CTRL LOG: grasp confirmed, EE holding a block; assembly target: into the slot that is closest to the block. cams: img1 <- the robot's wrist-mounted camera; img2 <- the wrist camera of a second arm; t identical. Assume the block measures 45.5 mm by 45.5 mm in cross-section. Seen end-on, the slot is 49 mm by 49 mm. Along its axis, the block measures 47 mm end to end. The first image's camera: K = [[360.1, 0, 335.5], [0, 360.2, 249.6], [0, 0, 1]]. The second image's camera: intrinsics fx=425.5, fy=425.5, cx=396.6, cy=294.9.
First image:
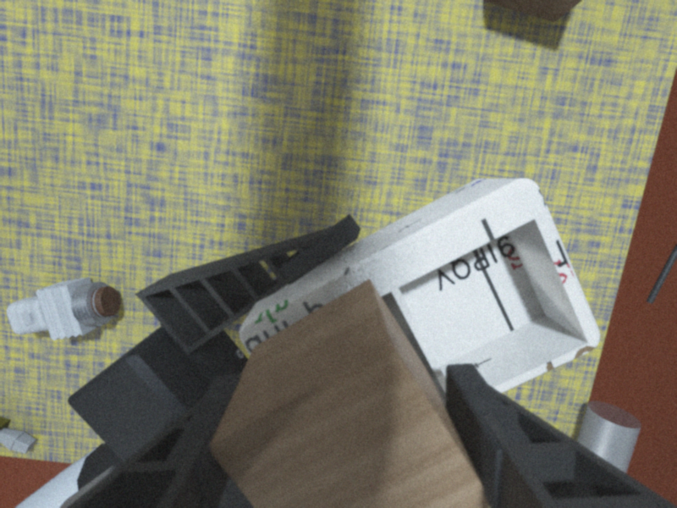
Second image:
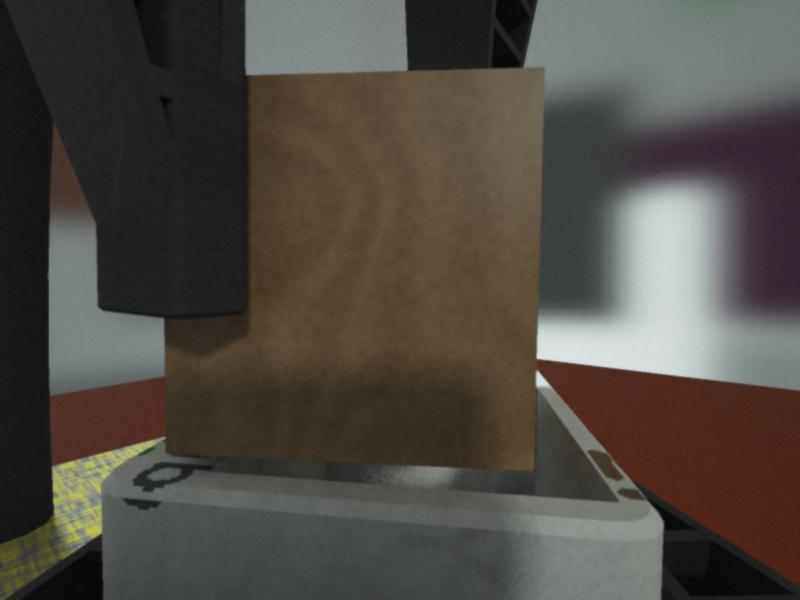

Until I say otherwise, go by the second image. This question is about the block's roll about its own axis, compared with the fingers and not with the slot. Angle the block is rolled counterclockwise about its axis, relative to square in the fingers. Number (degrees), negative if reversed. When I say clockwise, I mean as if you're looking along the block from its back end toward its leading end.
29
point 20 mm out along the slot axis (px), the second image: (419, 303)
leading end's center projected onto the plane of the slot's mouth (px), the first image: (346, 363)
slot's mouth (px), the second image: (418, 417)
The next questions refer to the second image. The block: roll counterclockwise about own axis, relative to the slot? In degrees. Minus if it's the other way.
3
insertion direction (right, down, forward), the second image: [-0.01, 1.00, 0.05]
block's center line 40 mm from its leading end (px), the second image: (372, 175)
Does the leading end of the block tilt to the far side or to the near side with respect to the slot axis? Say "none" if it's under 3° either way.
none
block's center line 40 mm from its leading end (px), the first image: (352, 453)
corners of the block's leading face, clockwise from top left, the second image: (165, 454), (287, 373), (485, 379), (534, 472)
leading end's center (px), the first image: (346, 366)
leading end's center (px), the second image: (370, 406)
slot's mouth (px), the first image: (360, 381)
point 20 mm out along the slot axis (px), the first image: (364, 418)
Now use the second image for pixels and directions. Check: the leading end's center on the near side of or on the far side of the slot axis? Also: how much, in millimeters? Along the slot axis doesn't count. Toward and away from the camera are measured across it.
0 mm
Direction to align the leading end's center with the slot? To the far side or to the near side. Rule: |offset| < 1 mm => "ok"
ok
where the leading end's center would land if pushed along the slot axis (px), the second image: (370, 417)
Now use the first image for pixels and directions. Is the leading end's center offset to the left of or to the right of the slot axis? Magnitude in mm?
left, 4 mm
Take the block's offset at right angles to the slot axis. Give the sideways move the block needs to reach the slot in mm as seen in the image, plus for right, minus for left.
+4 mm
